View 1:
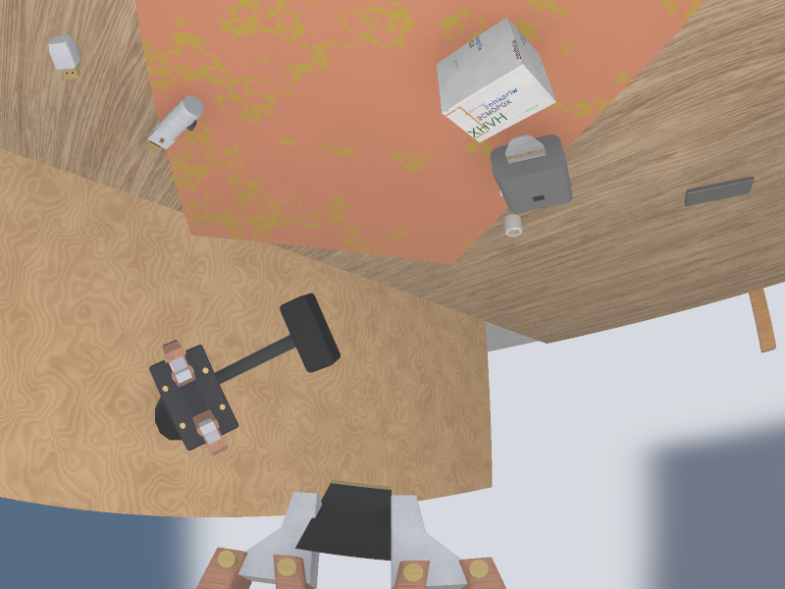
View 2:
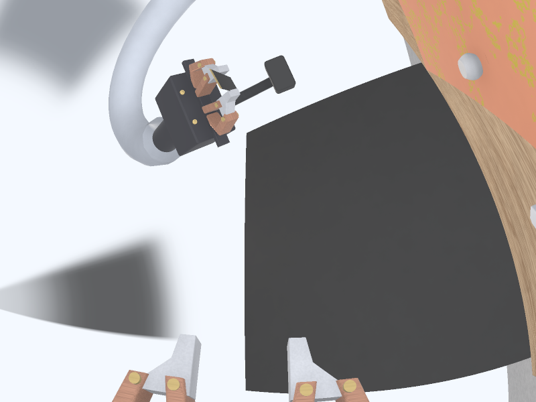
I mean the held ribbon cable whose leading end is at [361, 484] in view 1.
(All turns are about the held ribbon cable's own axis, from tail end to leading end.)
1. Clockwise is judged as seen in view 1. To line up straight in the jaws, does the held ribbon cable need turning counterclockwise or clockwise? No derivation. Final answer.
counterclockwise
